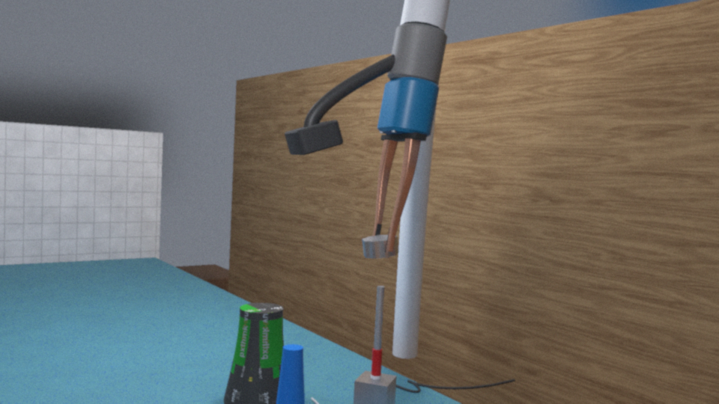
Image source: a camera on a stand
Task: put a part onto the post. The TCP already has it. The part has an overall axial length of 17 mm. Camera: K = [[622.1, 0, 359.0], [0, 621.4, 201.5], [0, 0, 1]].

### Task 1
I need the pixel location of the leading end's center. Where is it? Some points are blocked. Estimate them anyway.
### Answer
(381, 254)

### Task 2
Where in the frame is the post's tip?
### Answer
(380, 286)

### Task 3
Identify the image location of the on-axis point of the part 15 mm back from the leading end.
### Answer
(379, 240)

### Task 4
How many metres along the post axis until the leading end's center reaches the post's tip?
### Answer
0.0323 m

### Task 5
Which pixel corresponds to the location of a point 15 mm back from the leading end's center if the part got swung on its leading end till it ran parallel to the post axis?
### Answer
(382, 239)

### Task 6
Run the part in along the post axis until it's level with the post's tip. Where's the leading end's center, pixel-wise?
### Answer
(379, 286)

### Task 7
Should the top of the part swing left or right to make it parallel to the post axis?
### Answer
Right

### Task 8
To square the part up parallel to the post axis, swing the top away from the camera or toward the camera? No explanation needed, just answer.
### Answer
Away
